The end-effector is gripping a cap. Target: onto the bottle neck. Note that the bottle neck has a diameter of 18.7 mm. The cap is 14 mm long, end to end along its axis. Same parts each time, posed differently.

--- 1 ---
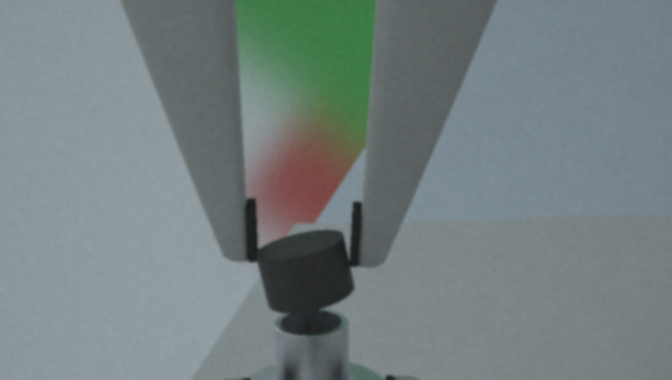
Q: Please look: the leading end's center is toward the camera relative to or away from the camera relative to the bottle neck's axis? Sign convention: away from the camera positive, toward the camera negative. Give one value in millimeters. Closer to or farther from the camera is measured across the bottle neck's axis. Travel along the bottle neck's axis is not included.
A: 2.0

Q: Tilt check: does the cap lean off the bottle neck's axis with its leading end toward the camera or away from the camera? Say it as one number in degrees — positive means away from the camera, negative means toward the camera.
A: -1.2

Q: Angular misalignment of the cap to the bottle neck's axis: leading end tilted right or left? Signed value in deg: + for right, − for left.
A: 10.7
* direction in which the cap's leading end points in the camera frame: [0.23, 0.93, 0.29]

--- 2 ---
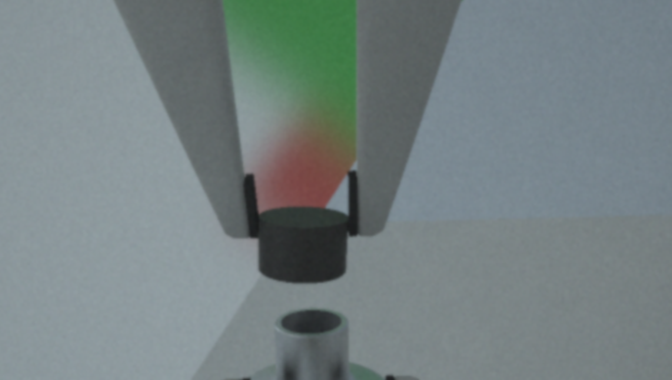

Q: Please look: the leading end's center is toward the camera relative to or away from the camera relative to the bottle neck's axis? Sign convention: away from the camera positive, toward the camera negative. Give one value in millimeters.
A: 4.9

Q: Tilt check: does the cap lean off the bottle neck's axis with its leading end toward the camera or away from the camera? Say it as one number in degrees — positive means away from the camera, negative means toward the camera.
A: -0.5

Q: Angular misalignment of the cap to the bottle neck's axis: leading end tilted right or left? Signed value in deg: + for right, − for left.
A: -3.2
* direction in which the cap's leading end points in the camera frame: [-0.01, 0.95, 0.32]

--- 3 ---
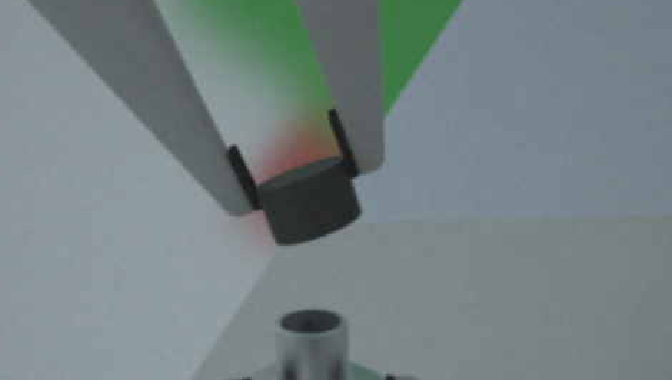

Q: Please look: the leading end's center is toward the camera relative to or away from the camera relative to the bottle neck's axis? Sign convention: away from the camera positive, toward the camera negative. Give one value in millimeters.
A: 0.6

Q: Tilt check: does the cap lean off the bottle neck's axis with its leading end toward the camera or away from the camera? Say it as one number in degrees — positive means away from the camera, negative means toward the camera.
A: -1.3

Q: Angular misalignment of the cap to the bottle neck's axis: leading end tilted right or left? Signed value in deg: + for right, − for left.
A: 17.7
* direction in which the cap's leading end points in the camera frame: [0.35, 0.90, 0.28]

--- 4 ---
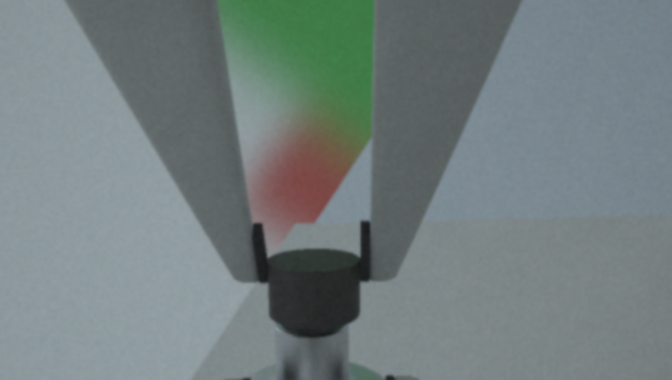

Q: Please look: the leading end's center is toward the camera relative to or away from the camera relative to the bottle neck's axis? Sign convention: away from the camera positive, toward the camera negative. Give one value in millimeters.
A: -3.9

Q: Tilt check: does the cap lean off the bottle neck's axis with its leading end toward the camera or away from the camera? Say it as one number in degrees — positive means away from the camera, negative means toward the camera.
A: -3.2

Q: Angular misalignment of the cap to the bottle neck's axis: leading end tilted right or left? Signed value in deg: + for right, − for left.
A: -0.8
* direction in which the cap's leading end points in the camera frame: [0.03, 0.96, 0.28]

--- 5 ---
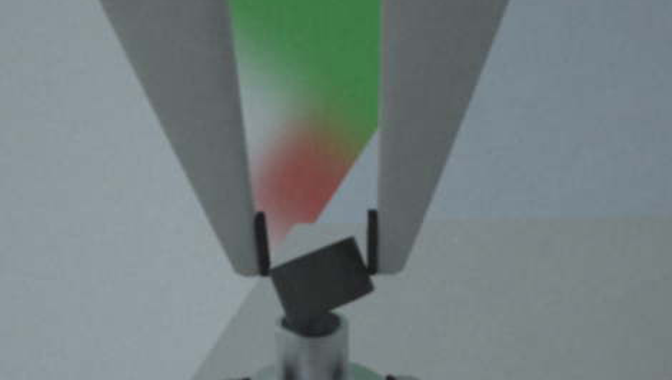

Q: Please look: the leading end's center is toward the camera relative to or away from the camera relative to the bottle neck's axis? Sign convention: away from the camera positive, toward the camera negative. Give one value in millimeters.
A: -6.2

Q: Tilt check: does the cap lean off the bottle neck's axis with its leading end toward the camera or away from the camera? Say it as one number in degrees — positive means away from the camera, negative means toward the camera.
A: -17.7

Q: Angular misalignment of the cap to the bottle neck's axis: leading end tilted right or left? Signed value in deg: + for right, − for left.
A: 20.1
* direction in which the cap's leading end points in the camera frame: [0.37, 0.93, 0.00]
